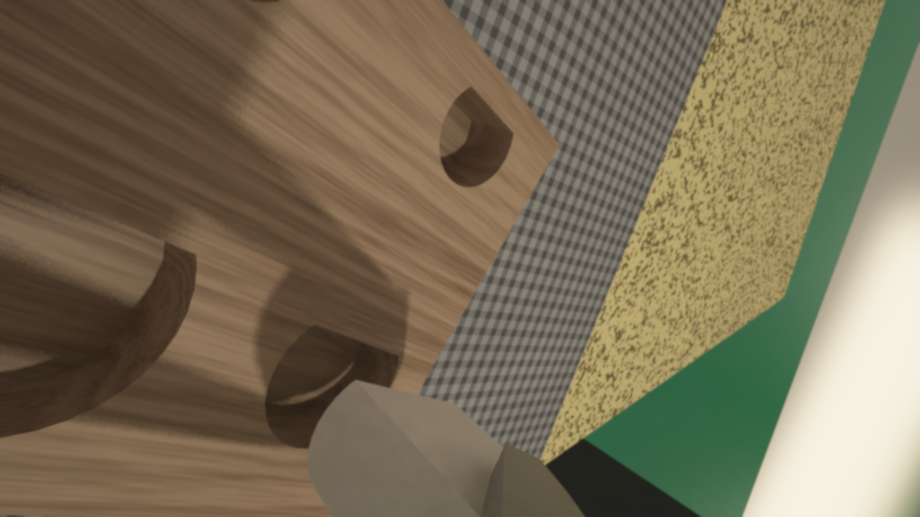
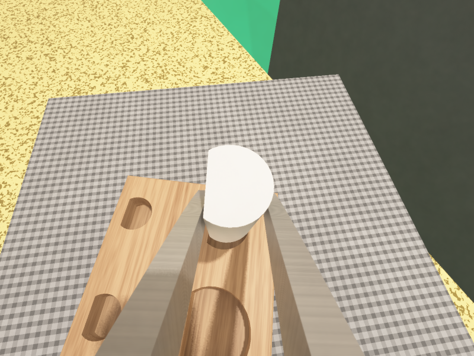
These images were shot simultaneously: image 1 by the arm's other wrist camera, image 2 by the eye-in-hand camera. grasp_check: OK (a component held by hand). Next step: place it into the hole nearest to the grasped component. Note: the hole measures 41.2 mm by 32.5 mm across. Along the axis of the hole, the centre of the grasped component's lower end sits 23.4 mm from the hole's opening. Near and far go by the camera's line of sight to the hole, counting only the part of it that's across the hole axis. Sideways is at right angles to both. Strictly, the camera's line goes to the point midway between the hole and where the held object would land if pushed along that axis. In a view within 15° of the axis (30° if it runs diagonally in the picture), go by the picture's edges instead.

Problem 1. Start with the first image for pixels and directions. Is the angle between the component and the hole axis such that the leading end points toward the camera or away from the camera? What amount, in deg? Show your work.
If it were straight, the component would be seen about 53° from end-on
It's seen about 47° from end-on
Its back end leans 53 - 47 = 6° toward the camera, so its leading end points away from the camera
Answer: away, 6 degrees
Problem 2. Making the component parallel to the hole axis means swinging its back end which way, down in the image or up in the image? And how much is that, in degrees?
up, 5 degrees
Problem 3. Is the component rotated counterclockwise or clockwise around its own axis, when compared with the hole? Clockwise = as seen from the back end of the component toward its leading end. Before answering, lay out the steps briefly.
Across its leading end, its midline runs from (356, 490) to (417, 377)
Matched to the hole, that would run from (352, 490) to (421, 378)
So it's rolled about 5° counterclockwise
Answer: counterclockwise
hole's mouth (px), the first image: (337, 380)
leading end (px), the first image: (387, 434)
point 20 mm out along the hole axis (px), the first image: (382, 419)
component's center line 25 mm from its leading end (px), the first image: (444, 500)
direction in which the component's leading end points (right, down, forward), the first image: [-0.58, -0.34, 0.74]
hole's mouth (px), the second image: (224, 224)
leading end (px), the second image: (226, 214)
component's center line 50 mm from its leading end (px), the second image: (229, 195)
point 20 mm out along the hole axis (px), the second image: (224, 216)
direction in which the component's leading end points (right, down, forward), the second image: [-0.05, 0.34, 0.94]
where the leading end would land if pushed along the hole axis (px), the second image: (227, 224)
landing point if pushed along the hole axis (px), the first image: (334, 387)
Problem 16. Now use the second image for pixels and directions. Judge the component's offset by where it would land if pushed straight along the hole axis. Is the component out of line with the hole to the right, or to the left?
right
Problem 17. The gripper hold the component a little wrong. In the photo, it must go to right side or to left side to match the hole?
Left side
